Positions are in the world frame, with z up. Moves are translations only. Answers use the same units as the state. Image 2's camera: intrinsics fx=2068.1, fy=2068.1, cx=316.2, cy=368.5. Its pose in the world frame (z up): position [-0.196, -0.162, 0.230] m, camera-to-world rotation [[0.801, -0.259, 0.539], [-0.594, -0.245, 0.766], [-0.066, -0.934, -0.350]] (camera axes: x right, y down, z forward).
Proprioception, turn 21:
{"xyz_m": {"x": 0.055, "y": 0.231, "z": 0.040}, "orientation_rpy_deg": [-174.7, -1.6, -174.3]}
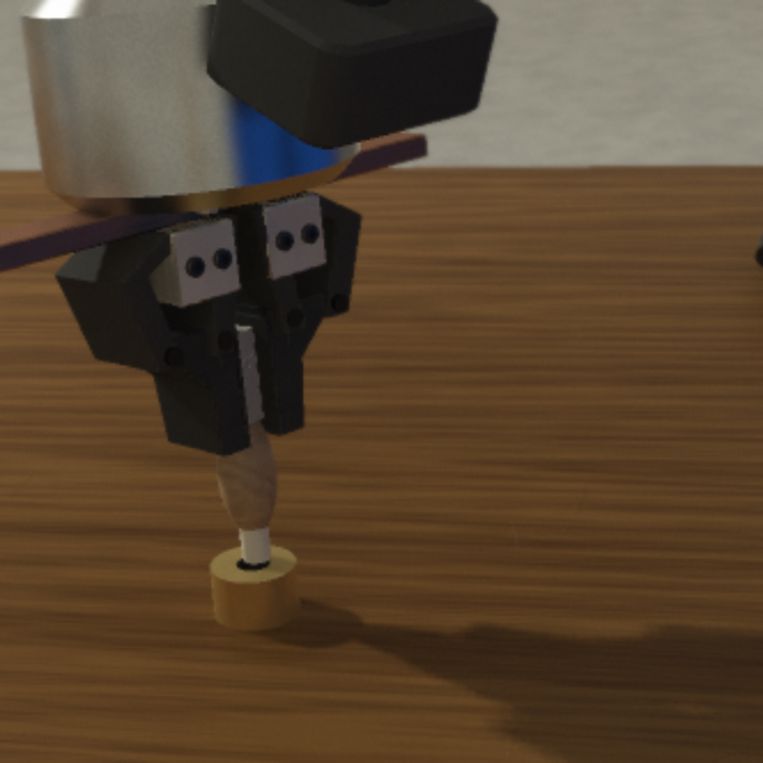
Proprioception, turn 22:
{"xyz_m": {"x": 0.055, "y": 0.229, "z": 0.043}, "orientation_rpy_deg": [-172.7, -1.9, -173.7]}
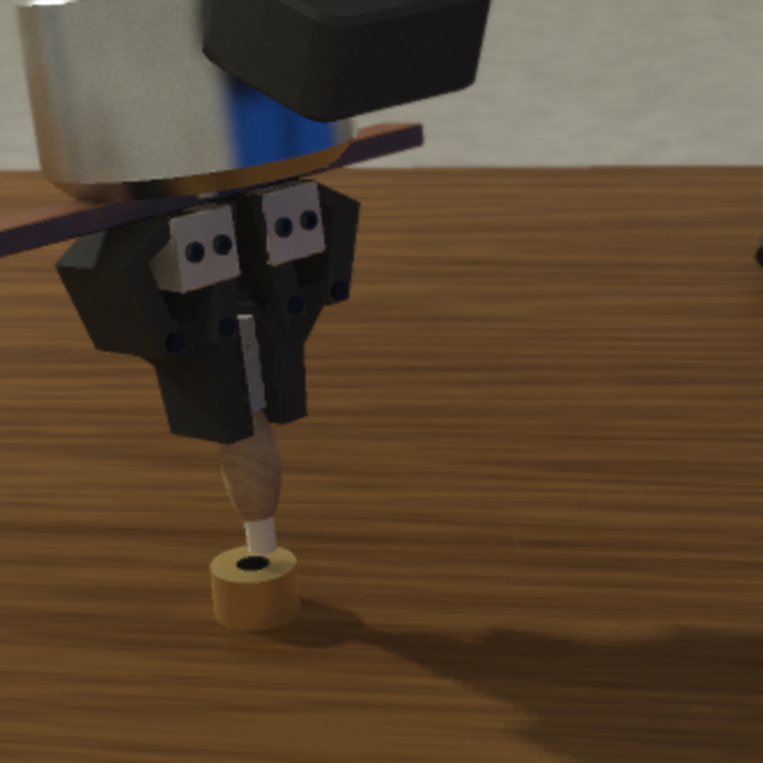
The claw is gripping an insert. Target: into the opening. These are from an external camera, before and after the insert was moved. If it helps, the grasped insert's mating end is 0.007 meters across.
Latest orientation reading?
[-172.7, -1.9, -173.7]
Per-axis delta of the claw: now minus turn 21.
{"x": 0.000, "y": -0.002, "z": 0.003}
